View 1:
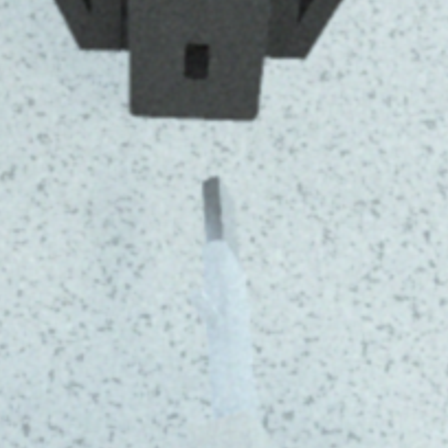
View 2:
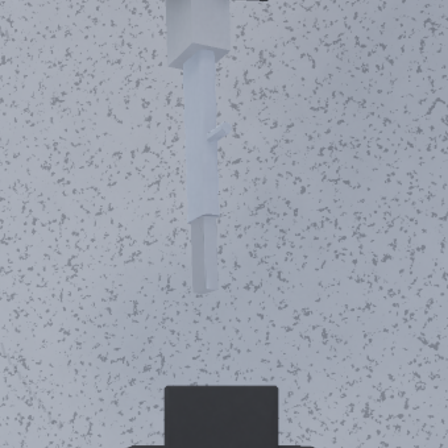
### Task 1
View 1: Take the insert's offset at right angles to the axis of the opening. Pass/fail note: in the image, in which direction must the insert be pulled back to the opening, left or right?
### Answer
Left
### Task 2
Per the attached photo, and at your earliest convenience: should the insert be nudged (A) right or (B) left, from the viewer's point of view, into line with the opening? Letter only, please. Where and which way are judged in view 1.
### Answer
B
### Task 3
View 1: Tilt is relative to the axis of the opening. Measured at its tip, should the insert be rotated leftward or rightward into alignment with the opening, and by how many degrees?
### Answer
Rightward, 2°
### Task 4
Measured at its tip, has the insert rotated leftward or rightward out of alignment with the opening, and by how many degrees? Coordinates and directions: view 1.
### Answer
Leftward, 2°
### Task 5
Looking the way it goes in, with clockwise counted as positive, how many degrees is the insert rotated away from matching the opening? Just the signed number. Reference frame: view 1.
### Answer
-28
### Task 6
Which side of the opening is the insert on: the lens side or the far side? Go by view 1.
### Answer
the far side
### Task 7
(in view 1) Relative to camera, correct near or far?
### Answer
Near
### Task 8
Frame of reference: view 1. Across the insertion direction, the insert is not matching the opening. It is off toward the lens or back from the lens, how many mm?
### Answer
Back from the lens, 5.4 mm.
